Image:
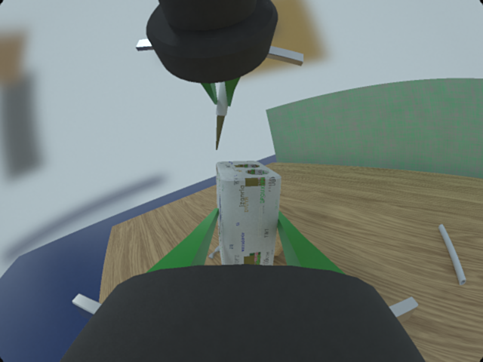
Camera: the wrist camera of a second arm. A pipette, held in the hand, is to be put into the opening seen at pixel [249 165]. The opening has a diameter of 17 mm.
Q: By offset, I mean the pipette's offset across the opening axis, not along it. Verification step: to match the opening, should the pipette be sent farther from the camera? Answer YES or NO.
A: NO

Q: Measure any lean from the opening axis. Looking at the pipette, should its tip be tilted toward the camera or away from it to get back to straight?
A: toward

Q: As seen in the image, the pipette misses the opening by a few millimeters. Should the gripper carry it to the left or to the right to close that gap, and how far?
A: To the right, 33.6 mm

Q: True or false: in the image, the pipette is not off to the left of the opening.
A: False

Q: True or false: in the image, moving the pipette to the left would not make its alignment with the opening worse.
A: False

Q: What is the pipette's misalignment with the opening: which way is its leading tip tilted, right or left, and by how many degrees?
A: Left, 8.0 degrees

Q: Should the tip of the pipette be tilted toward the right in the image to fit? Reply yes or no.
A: yes
